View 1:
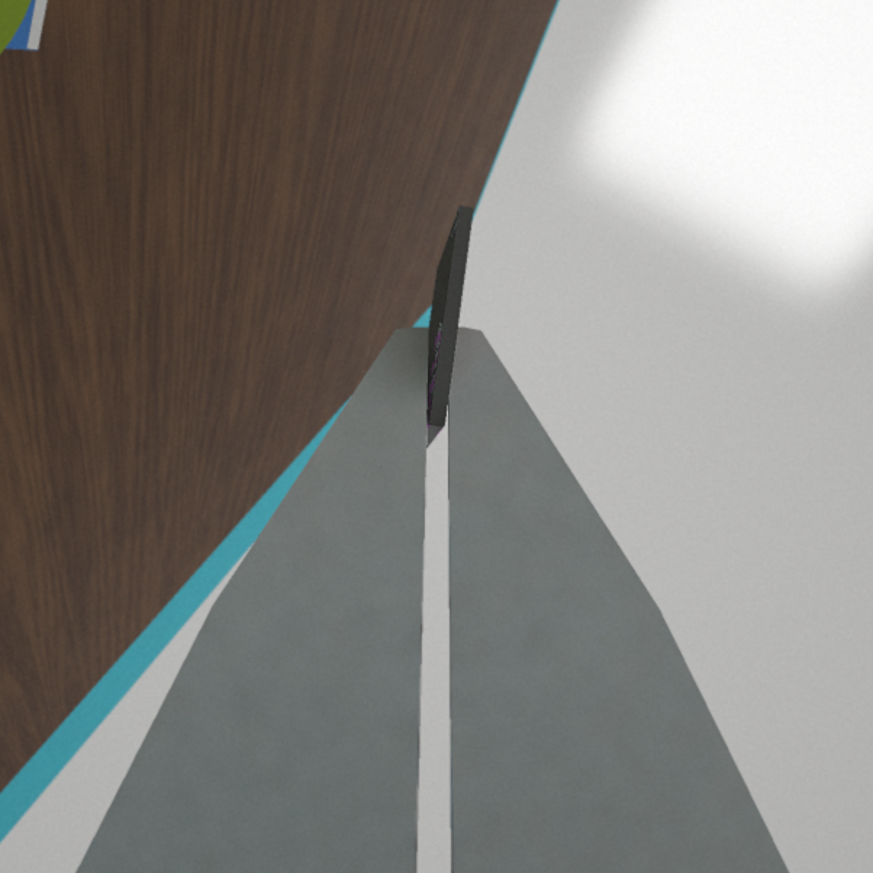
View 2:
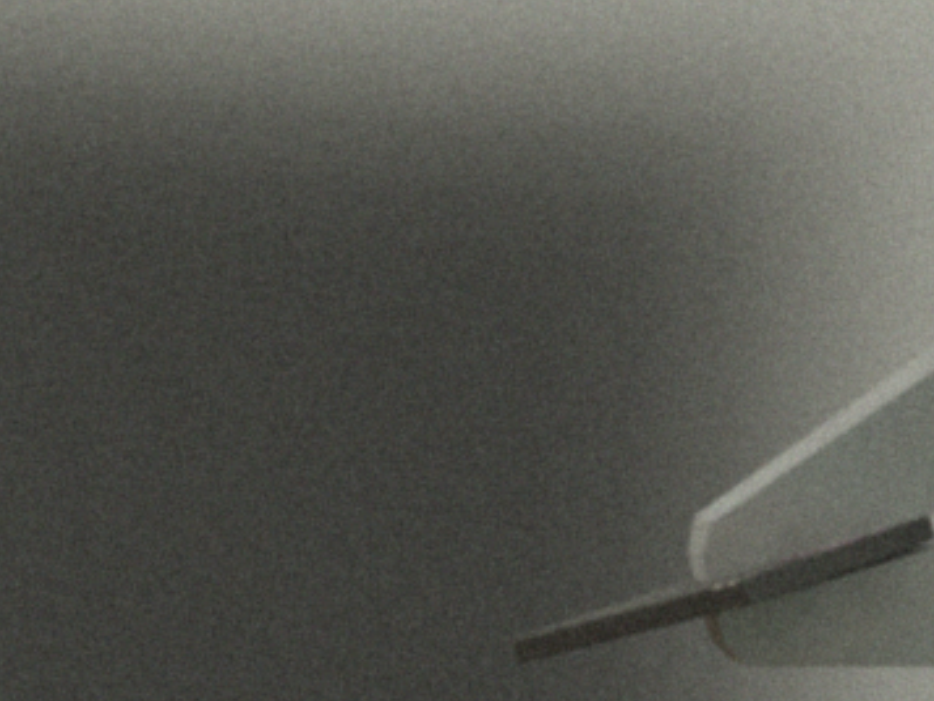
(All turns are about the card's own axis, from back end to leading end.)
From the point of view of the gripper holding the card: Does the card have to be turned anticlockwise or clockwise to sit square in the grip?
anticlockwise

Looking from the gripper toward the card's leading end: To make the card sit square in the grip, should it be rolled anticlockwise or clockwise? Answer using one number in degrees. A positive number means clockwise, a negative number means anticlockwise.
-8
